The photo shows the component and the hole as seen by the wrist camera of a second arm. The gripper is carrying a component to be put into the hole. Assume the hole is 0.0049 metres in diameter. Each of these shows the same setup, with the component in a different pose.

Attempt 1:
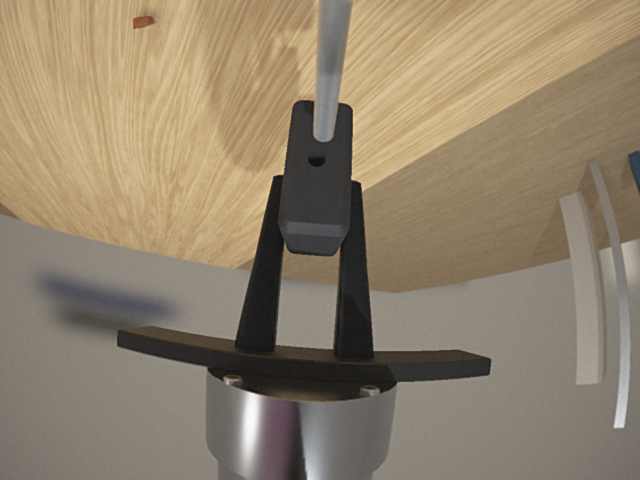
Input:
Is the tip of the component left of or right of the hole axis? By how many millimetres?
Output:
right, 1.2 mm

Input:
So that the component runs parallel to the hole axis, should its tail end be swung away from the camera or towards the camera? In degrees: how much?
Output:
0.0°
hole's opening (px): [316, 158]
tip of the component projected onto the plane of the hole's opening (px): [321, 159]
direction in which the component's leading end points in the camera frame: [-0.02, 0.23, 0.97]

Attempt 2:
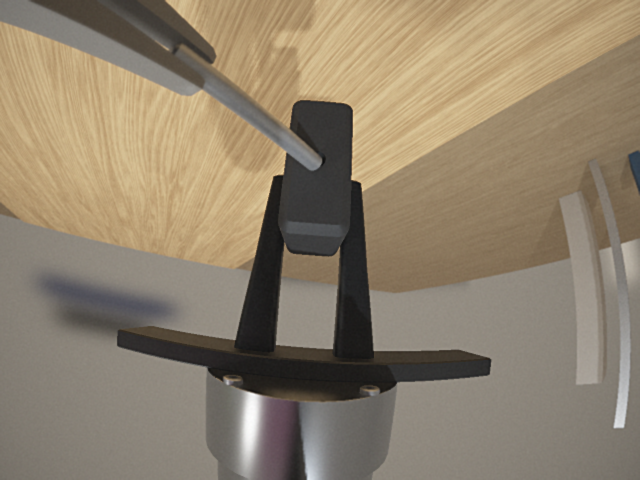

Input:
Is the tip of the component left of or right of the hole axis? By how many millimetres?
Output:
left, 0.2 mm

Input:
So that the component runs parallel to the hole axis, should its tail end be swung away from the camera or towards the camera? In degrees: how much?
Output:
towards, 2.2°

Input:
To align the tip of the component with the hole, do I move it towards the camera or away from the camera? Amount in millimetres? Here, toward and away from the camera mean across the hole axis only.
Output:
away, 2.0 mm
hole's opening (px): [316, 158]
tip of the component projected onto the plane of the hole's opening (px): [315, 165]
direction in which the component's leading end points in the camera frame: [0.53, 0.25, 0.81]

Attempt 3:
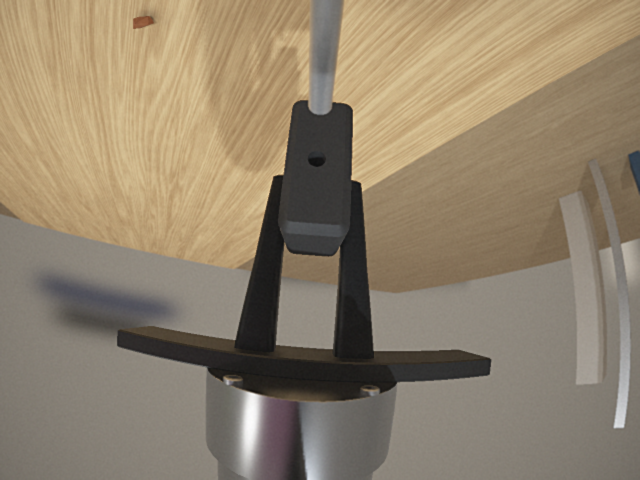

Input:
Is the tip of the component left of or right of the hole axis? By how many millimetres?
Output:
0.0 mm

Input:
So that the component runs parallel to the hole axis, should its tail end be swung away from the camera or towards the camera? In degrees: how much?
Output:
0.0°

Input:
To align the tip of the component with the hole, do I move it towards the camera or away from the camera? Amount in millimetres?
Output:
0.0 mm
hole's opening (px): [316, 158]
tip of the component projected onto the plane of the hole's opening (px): [316, 158]
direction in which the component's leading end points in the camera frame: [-0.02, 0.23, 0.97]

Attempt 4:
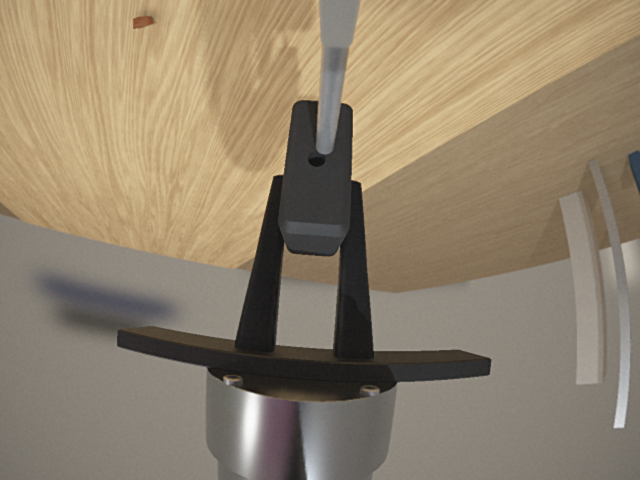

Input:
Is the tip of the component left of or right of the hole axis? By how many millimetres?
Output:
right, 1.8 mm

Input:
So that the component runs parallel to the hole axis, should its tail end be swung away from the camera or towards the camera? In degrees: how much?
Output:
0.0°

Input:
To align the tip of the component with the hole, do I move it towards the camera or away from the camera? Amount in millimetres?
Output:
towards, 2.3 mm
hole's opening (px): [316, 158]
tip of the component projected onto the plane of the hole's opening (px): [324, 152]
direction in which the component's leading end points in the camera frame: [-0.02, 0.23, 0.97]

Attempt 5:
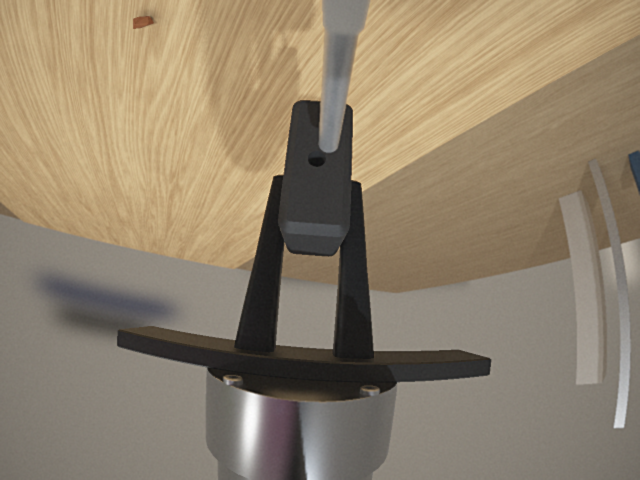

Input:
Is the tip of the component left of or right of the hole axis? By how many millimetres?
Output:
right, 2.6 mm

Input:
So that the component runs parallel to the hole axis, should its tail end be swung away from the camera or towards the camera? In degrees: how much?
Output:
away, 3.5°

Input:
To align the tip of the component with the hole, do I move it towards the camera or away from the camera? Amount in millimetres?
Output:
away, 1.3 mm
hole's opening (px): [316, 158]
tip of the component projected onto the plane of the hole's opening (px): [325, 163]
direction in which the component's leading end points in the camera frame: [-0.01, 0.17, 0.99]
